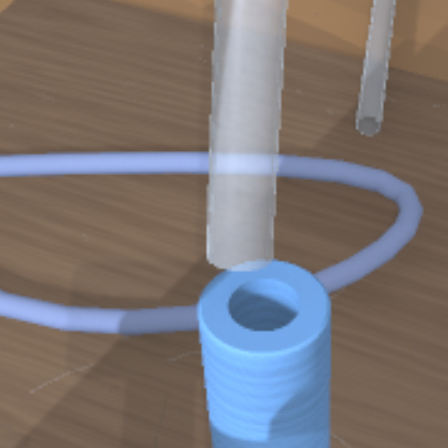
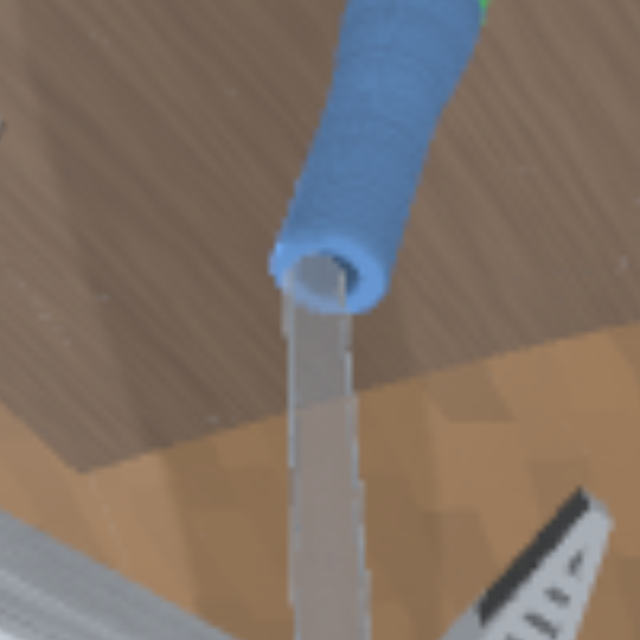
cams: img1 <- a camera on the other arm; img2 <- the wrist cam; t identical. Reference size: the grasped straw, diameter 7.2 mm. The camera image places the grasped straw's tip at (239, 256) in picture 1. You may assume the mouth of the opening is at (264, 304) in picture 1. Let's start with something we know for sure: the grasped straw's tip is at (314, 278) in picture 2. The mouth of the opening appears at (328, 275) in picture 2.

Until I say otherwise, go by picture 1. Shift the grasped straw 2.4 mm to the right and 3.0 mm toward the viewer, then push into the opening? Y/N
No. Tilt the grasped straw's back end 5° to the left and 19° toward the viewer, pivoting on its leading end. Then make that move, and guide it straight in.
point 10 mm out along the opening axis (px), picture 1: (261, 239)
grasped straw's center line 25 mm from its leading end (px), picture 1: (249, 34)
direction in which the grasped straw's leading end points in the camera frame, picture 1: [-0.08, 0.89, 0.45]
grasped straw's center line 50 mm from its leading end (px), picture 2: (327, 528)
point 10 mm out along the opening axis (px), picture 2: (311, 330)
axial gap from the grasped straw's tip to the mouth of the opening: 4.7 mm
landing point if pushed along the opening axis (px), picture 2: (322, 253)
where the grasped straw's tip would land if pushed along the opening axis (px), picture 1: (241, 286)

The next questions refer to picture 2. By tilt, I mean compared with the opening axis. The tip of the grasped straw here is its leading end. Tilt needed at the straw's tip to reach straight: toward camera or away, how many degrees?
Toward, 17°

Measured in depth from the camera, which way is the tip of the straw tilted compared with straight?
Away from the camera
